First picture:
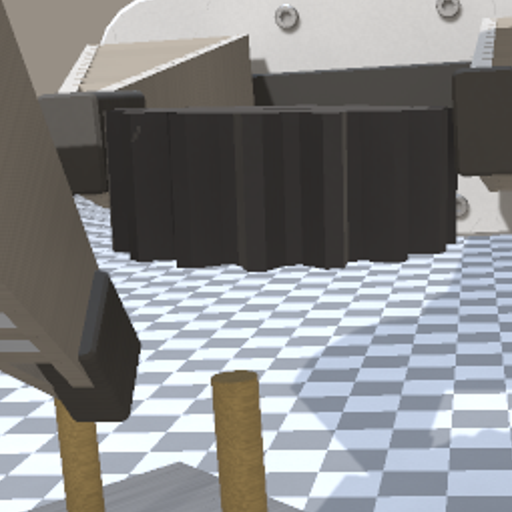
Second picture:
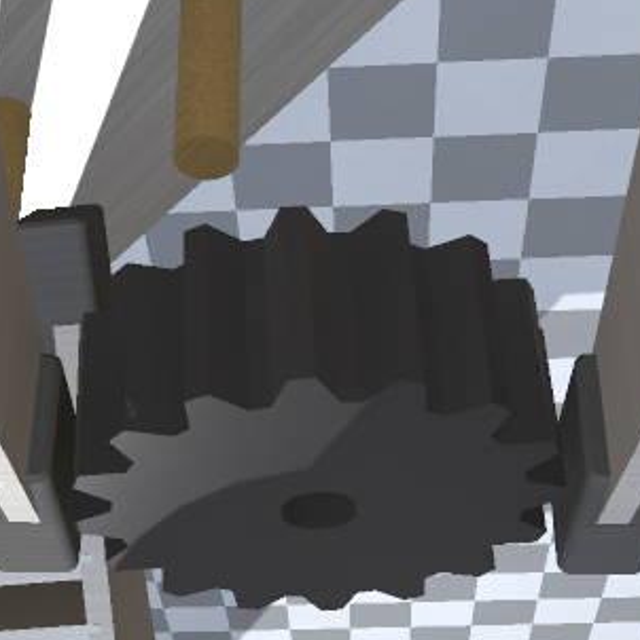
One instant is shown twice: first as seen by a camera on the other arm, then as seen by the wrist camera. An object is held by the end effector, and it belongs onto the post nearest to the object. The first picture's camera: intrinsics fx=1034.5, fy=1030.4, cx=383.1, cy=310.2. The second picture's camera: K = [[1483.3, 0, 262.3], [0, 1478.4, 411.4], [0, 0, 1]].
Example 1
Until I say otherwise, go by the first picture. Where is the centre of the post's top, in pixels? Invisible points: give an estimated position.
[234, 376]
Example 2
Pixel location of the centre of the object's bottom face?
[287, 241]
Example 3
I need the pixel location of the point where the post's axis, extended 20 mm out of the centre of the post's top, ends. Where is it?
[223, 238]
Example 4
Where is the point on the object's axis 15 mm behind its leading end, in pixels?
[284, 127]
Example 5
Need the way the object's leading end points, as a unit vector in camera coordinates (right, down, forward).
[0.01, 0.98, 0.21]
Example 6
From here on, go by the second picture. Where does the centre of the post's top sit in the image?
[206, 158]
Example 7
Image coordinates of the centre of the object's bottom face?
[309, 352]
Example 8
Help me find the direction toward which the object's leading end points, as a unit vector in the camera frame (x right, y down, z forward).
[-0.03, -0.85, 0.52]
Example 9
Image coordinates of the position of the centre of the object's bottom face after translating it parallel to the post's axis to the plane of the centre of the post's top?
[307, 192]
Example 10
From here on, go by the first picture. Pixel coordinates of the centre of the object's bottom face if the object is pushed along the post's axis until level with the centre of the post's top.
[296, 387]
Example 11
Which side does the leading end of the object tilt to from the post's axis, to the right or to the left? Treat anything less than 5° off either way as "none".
none
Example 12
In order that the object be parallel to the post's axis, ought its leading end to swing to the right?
Yes
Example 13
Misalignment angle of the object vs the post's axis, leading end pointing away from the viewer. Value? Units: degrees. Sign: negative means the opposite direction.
0
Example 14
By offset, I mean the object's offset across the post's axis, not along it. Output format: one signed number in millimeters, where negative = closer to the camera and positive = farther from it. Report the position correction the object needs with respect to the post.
8
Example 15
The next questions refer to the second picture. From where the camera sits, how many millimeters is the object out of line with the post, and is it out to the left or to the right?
10 mm, to the right
